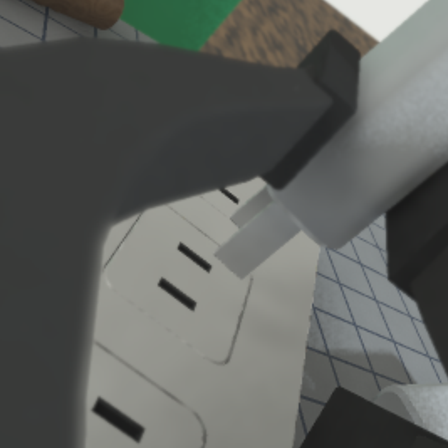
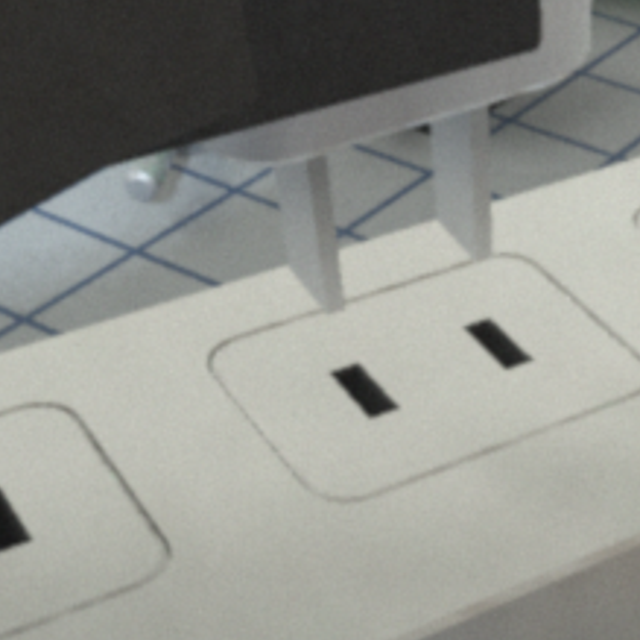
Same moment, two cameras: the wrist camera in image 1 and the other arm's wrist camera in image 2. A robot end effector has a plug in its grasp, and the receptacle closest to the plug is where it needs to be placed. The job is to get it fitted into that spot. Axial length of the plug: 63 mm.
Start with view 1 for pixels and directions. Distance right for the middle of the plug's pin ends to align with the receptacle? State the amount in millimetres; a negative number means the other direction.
-2.8

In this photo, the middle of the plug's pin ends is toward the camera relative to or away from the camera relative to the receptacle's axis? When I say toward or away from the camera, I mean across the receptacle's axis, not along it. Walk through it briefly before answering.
View 1: leading end at [234, 246], receptacle at [186, 275]
View 2: leading end at [392, 267], receptacle at [432, 366]
Let g be the gap along the axis, d the offset away from view 1's camera, and s the offset to the right in view 1
s ≈ 2.8 mm
In view 1 it looks 8.6 mm out along the axis: 0.86 g + 0.52 d - 0.01 s = 8.6
In view 2 it looks -2.2 mm across the axis (right is positive): 0.97 d + 0.25 s = -2.2
Solving: g = 11.8 mm, d = -3.0 mm
So: Toward

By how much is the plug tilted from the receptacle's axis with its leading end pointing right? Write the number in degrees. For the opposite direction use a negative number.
-6

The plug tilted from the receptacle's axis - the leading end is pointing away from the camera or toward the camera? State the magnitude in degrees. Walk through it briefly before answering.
If it were straight, the plug would be seen about 63° from end-on
It's seen about 63° from end-on
Its top leans 63 - 63 = 0°
So: 0°

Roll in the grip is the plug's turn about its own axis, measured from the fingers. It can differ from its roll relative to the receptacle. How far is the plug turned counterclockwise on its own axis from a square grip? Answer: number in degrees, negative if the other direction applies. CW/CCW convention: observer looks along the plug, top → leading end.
0

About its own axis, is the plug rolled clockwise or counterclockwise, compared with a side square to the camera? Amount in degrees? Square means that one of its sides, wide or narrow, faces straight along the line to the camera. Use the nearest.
Counterclockwise, 14°

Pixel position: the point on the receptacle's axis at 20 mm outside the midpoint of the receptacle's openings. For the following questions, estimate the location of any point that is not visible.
[258, 197]

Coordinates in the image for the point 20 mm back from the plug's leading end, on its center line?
[320, 174]

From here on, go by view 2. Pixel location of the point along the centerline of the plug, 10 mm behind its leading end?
[382, 154]

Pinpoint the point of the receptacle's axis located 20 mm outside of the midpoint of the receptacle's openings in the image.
[409, 144]

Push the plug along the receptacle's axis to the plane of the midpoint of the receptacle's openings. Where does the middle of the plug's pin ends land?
[407, 392]

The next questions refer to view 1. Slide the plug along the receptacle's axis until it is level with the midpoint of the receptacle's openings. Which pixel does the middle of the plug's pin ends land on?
[191, 292]
